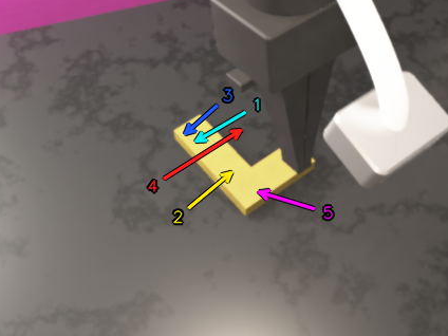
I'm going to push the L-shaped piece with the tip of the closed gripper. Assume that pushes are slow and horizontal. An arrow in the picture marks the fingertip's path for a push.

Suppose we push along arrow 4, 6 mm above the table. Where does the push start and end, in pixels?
From (164, 178) to (240, 130)

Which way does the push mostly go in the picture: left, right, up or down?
right

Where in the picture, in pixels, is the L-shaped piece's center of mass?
(241, 164)

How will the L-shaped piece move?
It slides, and turns clockwise by about 45° (seen from above).
